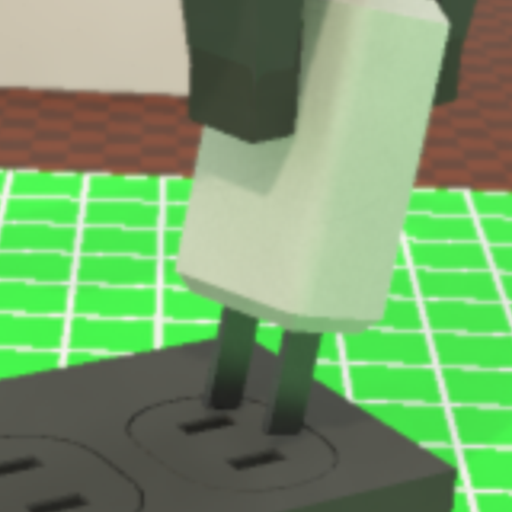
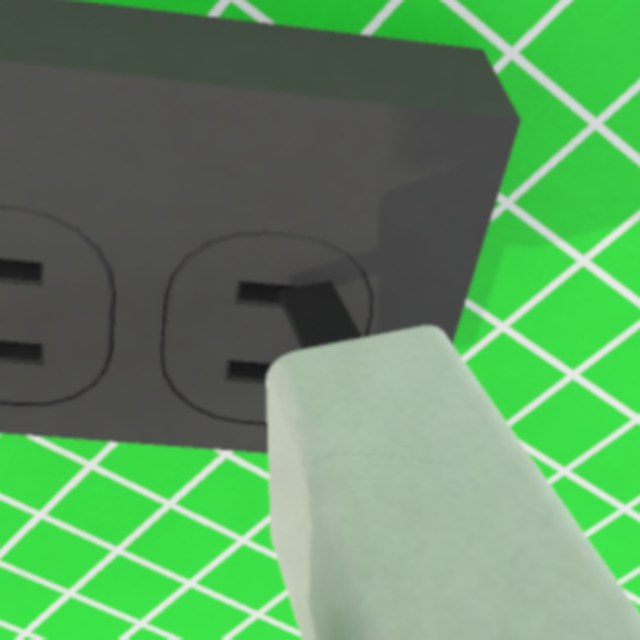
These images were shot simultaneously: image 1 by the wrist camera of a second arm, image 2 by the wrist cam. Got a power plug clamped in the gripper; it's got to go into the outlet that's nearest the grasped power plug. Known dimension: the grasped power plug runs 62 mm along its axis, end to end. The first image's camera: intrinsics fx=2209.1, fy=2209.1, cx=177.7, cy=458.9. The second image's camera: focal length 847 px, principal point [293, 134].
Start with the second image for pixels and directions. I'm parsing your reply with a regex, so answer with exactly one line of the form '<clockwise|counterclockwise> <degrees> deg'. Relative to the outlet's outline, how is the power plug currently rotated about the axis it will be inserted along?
counterclockwise 8 deg
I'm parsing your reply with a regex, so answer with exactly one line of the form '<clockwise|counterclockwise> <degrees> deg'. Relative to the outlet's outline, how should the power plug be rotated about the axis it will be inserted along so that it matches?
clockwise 8 deg
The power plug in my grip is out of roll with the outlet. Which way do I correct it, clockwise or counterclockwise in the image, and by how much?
Clockwise, by 8°.
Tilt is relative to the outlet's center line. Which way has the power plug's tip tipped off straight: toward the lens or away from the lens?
Away from the lens, by 4°.
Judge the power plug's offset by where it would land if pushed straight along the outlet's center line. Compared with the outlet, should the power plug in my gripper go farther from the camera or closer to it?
It should go farther from the camera.
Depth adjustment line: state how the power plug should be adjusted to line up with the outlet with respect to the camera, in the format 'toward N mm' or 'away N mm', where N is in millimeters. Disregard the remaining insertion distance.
away 1.6 mm
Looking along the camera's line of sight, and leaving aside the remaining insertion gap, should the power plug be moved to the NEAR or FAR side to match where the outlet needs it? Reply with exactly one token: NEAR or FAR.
FAR
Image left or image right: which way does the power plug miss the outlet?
Image right
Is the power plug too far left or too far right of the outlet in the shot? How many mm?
Right, 4.8 mm
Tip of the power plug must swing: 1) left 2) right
2
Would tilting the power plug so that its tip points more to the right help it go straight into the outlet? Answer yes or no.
yes
